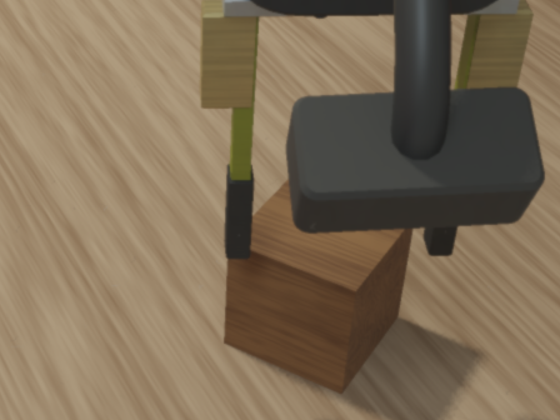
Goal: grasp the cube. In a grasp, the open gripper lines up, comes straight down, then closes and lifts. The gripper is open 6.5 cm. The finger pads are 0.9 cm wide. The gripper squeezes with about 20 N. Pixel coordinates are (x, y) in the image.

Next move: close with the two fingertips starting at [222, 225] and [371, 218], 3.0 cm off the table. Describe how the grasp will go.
It slips out as the fingers close.
